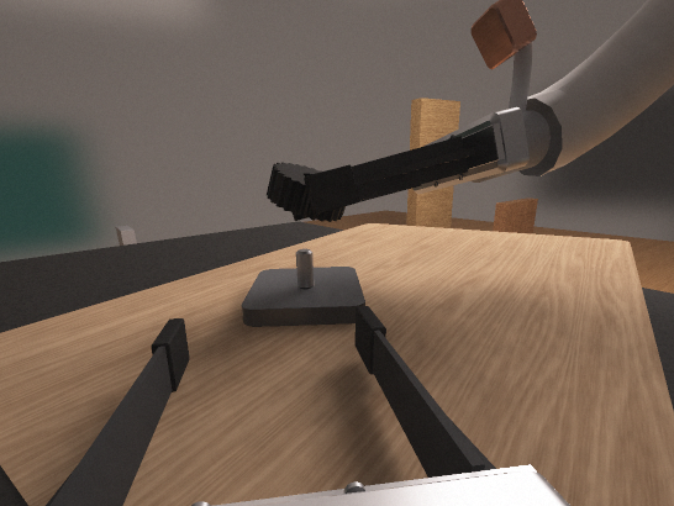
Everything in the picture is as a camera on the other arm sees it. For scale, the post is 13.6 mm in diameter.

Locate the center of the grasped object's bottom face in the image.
(304, 204)
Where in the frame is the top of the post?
(304, 250)
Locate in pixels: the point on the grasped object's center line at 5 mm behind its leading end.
(306, 198)
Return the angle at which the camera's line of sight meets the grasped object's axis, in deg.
73.2
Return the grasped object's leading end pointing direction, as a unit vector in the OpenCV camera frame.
[-0.29, 0.83, 0.48]
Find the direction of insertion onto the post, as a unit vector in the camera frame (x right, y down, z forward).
[0.04, 0.94, 0.33]
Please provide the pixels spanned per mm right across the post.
1.3
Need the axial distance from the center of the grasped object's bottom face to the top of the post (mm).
35.5
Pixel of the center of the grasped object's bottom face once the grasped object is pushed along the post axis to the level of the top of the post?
(307, 250)
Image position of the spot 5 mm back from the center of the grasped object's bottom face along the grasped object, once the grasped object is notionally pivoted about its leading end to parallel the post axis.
(304, 198)
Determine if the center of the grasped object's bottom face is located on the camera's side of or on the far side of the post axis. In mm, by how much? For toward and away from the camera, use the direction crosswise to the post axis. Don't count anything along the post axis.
Unclear from this view: somewhere between 18.0 mm to the camera's side and 1.0 mm to the far side. I'd look again from closer, or from another side.
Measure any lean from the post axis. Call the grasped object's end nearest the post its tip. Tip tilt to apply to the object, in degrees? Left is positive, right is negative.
-18.5°
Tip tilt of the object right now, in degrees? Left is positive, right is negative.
+18.5°
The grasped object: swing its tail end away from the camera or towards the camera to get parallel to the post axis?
Away
